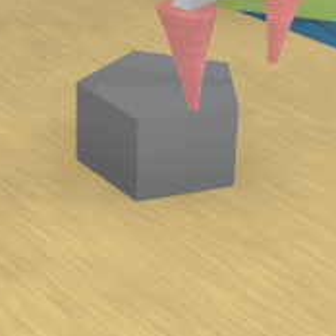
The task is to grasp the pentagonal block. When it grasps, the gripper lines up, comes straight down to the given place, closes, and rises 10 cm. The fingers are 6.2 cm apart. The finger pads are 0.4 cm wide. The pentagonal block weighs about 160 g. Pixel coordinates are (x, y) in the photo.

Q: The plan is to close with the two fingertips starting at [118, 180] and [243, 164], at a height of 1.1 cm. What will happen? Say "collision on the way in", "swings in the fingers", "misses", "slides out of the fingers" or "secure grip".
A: secure grip
